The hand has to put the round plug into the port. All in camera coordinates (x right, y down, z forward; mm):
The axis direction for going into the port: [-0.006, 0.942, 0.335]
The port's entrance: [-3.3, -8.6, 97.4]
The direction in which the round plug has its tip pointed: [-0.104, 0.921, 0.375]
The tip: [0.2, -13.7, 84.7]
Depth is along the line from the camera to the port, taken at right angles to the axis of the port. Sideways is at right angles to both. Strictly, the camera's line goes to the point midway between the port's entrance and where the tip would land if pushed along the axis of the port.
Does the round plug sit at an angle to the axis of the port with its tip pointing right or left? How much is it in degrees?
Left, 6°

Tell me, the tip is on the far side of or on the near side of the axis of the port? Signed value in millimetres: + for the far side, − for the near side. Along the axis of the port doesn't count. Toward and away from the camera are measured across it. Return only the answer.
-10

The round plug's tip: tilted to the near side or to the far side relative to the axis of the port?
Far side

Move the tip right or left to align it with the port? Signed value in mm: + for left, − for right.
3
